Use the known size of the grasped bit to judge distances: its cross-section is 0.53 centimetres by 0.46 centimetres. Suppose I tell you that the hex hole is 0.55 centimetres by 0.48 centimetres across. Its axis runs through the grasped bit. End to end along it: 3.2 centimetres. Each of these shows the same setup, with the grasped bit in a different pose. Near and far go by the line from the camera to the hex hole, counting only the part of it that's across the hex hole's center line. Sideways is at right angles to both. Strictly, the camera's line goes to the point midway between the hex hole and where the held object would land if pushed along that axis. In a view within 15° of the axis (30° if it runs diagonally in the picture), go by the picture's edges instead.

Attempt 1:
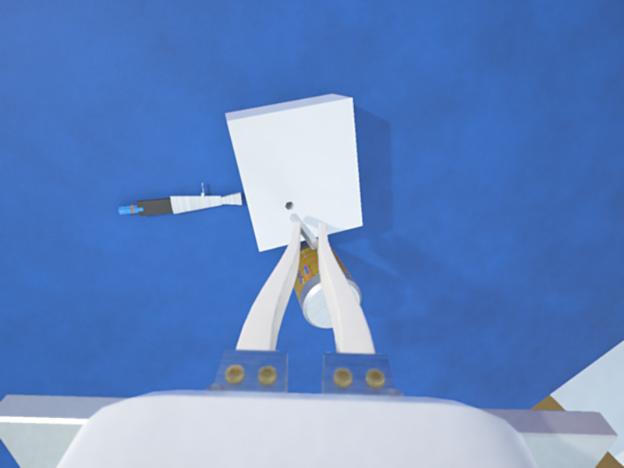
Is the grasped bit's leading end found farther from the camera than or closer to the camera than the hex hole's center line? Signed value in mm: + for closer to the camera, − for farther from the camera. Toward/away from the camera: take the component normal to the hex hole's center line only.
-3

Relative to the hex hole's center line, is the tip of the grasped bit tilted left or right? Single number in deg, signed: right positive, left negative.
-5

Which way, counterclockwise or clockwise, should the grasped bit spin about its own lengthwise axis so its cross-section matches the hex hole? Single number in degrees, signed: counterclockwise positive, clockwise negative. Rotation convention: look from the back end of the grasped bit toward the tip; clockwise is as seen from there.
1

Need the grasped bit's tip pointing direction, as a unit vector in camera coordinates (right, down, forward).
[-0.35, -0.42, 0.84]

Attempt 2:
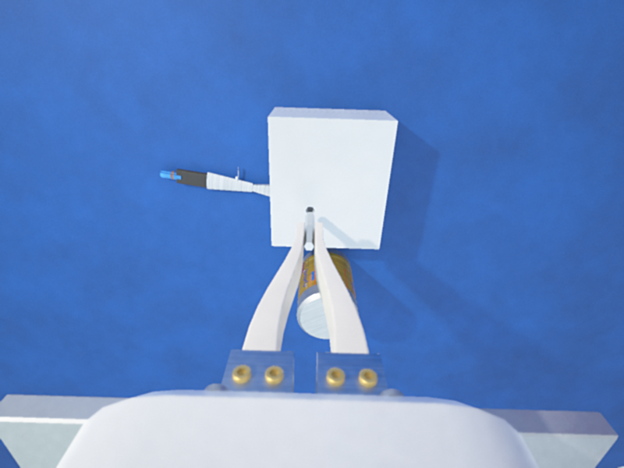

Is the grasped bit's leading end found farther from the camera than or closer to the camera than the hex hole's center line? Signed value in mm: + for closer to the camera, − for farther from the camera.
0

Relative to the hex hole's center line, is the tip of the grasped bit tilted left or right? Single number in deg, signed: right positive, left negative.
0

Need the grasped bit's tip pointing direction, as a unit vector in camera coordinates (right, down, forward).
[0.01, -0.47, 0.88]

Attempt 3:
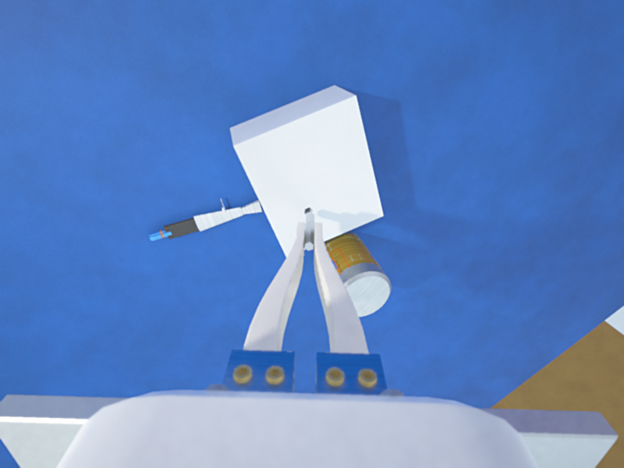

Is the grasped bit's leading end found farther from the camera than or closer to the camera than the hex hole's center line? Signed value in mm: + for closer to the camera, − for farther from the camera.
1

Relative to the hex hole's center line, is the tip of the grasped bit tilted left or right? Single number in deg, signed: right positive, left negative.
12

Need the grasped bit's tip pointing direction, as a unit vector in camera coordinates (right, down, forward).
[0.01, -0.47, 0.88]

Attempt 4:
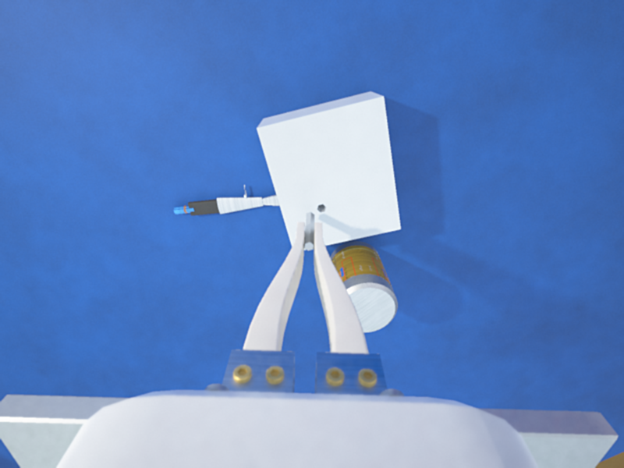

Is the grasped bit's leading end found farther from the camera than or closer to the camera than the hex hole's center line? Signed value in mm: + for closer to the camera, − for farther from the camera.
-1

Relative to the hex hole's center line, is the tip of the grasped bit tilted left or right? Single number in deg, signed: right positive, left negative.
2

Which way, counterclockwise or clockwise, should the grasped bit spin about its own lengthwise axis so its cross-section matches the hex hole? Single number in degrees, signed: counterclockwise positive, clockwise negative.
-8

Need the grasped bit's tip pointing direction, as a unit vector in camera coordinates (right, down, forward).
[0.01, -0.47, 0.88]

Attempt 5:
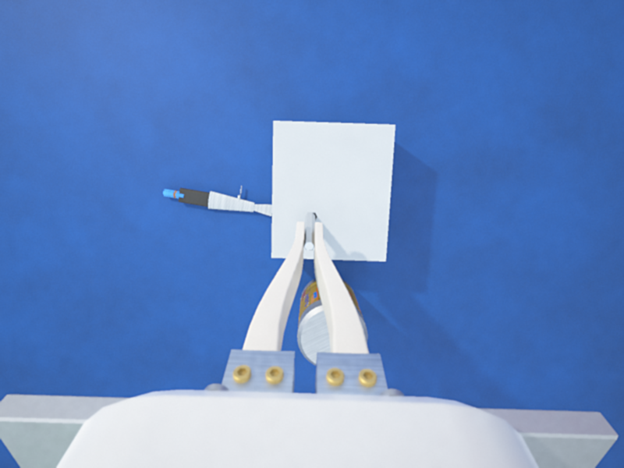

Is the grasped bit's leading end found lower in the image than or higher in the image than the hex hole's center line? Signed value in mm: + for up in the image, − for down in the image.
1

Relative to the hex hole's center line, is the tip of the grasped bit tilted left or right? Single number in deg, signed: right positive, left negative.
0

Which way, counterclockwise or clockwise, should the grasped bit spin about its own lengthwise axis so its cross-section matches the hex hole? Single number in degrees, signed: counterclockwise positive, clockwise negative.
-7

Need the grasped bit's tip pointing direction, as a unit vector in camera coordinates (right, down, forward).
[0.01, -0.47, 0.88]

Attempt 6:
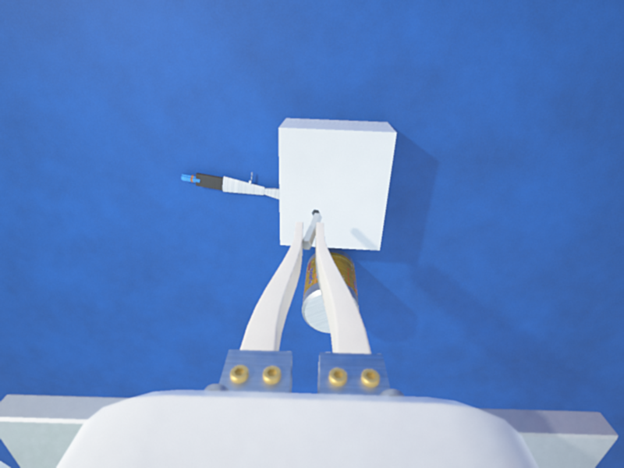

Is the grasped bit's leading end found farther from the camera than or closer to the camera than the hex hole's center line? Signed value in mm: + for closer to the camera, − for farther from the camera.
8

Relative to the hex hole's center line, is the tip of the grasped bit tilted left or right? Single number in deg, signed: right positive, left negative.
7

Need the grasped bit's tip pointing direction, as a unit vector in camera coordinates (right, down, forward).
[0.18, -0.44, 0.88]
